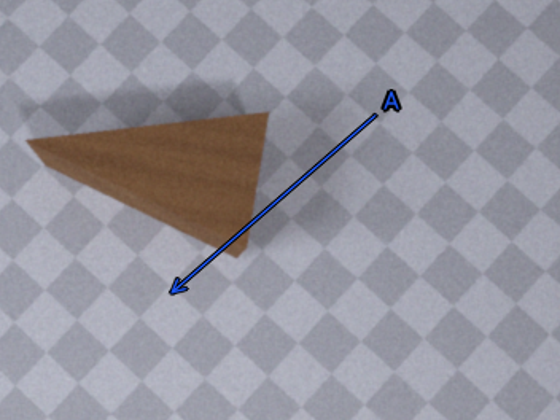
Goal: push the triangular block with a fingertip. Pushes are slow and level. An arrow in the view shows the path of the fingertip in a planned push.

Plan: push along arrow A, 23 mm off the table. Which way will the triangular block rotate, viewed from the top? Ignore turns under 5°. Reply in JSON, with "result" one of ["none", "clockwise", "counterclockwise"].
{"result": "clockwise"}
